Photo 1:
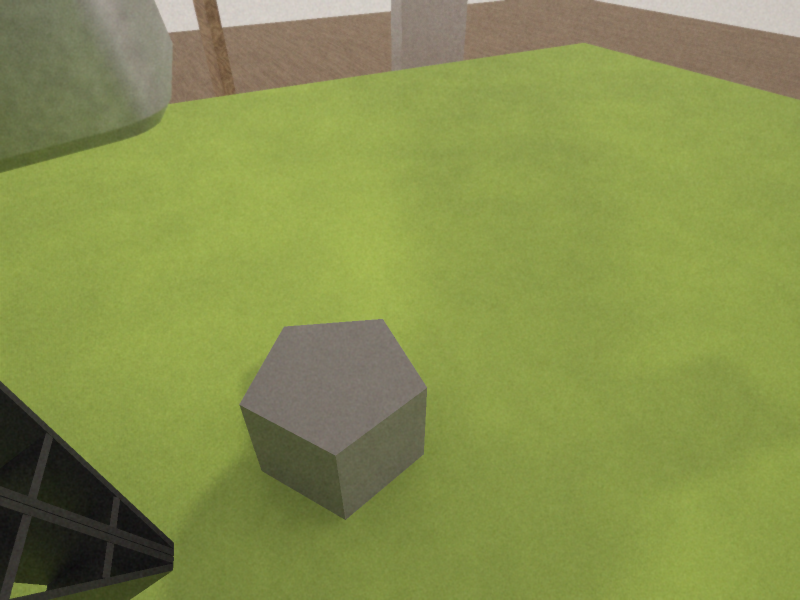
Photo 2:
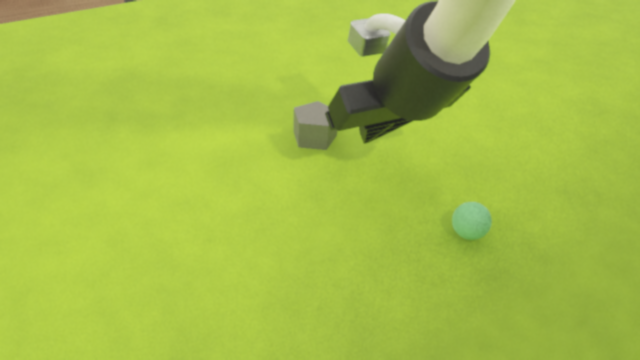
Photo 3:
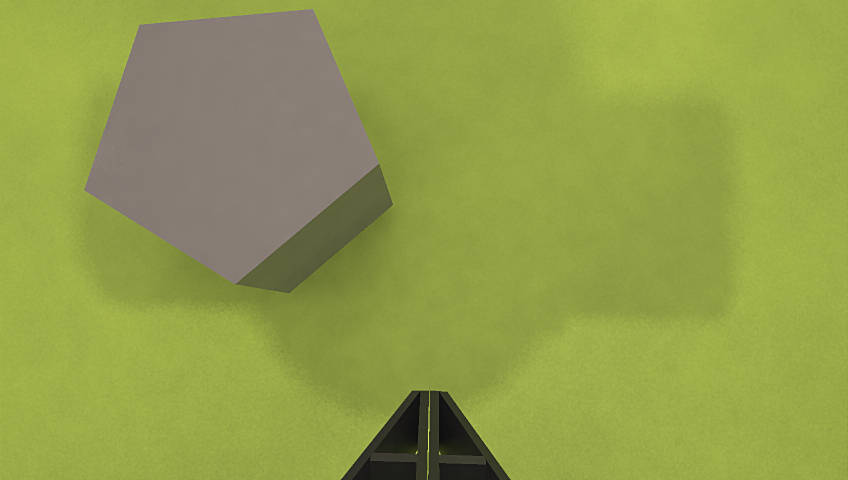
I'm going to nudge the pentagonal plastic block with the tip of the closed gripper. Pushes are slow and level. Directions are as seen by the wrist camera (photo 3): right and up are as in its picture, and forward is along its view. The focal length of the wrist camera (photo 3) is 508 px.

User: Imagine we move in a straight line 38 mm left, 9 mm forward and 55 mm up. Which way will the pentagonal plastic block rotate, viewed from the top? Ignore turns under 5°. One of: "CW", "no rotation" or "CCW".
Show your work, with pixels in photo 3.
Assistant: The push goes from (429, 419) to (241, 132).
In photo 3, it goes mostly up.
The center of mass is at (260, 159). Projected to the push's height, it's at (248, 148).
The push's line passes through the center of mass.
Pushing up, through the center of mass, slides it with almost no turn.
Answer: no rotation
